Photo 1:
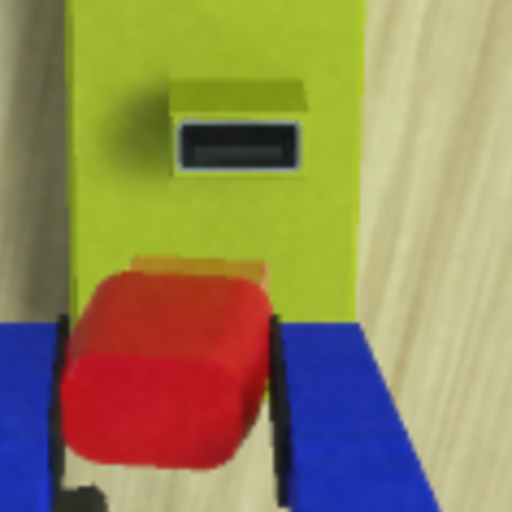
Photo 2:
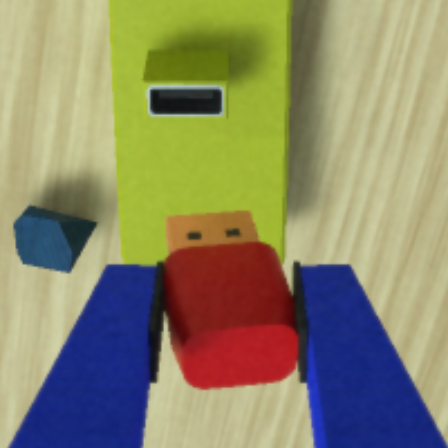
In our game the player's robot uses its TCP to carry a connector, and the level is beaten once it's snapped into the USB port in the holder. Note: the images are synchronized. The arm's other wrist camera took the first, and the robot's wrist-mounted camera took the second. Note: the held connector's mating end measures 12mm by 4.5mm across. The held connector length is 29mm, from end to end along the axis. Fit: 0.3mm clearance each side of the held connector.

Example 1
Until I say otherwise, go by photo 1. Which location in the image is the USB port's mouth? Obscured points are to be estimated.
(239, 146)

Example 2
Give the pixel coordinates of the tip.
(201, 280)

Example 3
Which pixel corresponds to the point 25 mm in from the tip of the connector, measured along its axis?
(158, 391)

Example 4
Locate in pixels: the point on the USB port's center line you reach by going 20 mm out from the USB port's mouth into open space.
(245, 204)

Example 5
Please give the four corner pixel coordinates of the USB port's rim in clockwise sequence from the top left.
(180, 123), (297, 124), (296, 168), (180, 168)

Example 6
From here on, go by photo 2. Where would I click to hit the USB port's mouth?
(185, 101)

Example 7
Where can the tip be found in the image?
(208, 225)

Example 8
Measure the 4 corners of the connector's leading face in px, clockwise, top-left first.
(165, 215), (250, 208), (250, 235), (166, 241)

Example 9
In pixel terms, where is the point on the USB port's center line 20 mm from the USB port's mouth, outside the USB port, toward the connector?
(180, 155)

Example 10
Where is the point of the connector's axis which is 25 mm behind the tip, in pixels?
(235, 336)

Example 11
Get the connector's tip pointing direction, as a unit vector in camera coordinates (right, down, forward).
[-0.15, -0.31, 0.94]

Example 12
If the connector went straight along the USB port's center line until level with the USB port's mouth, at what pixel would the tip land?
(212, 100)

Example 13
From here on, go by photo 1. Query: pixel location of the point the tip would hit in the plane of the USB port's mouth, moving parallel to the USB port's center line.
(195, 146)

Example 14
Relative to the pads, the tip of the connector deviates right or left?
right

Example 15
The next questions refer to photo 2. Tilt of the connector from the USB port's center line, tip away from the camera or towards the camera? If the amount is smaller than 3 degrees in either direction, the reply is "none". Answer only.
none
